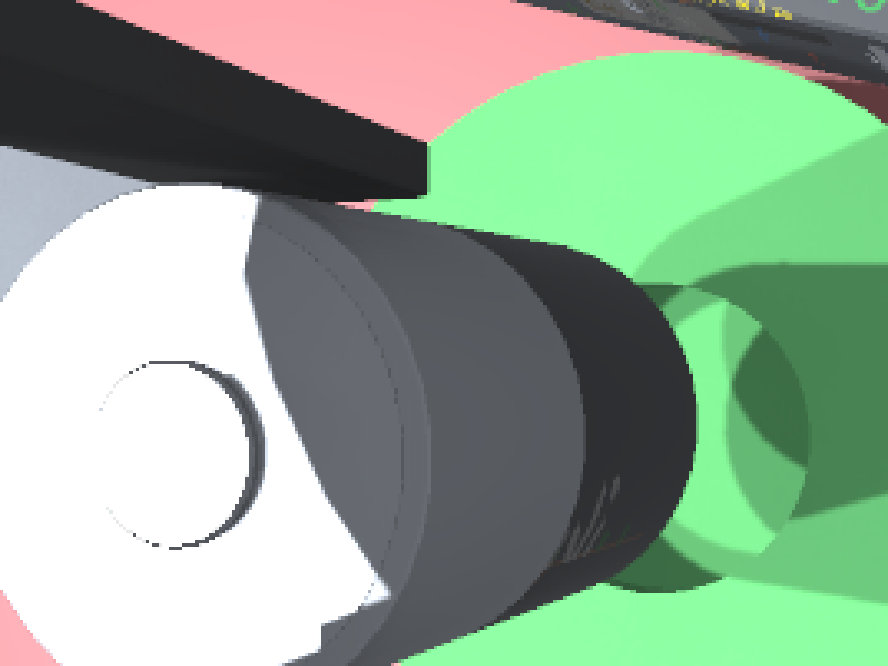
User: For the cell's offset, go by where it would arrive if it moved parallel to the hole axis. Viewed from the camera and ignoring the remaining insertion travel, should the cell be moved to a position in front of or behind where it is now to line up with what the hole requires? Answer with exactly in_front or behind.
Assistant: in_front
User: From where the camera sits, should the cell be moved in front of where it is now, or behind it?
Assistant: in front
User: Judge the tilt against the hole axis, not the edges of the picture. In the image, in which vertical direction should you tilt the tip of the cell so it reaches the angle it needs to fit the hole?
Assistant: Down
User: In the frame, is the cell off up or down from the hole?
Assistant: up
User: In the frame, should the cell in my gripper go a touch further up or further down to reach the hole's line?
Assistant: down
